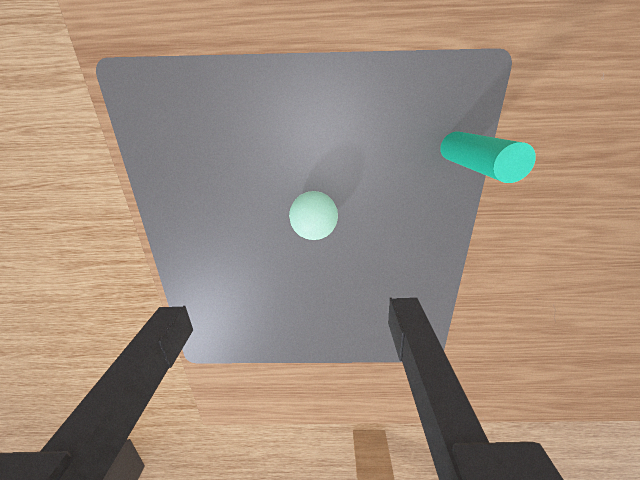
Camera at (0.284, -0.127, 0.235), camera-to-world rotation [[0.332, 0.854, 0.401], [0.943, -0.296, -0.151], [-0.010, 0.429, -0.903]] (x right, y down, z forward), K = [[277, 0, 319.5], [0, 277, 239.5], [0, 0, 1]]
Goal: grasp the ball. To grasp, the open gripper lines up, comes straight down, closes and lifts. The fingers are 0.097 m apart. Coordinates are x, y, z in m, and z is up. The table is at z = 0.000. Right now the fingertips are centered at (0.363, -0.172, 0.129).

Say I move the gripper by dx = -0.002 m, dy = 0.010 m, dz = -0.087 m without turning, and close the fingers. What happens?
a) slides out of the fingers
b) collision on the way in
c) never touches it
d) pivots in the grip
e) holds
c

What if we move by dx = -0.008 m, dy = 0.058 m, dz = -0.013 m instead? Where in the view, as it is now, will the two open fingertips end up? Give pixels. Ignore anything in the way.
(296, 257) and (498, 249)

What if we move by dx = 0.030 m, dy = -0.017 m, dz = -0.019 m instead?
(205, 339) and (365, 334)

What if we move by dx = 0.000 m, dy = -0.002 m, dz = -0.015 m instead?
(199, 299) and (379, 292)

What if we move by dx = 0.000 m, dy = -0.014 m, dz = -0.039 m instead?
(196, 281) and (352, 274)

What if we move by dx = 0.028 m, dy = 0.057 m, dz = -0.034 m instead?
(319, 289) and (481, 283)

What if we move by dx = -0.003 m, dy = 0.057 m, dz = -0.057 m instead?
(303, 231) and (456, 224)

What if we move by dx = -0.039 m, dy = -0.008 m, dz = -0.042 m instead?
(174, 222) and (342, 214)

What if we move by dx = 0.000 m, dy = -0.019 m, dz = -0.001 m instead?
(159, 325) and (351, 318)
